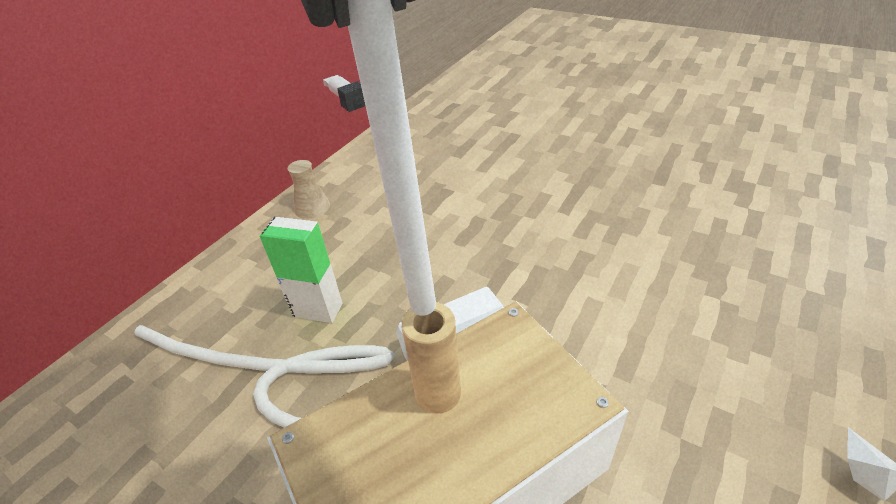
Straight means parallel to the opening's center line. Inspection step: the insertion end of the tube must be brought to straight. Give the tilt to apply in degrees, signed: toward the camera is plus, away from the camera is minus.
7°
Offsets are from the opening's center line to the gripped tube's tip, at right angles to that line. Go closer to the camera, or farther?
Closer.
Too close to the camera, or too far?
Too far.
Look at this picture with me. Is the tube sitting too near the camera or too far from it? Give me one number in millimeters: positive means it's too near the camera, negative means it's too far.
-3 mm
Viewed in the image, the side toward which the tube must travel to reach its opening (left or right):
Right
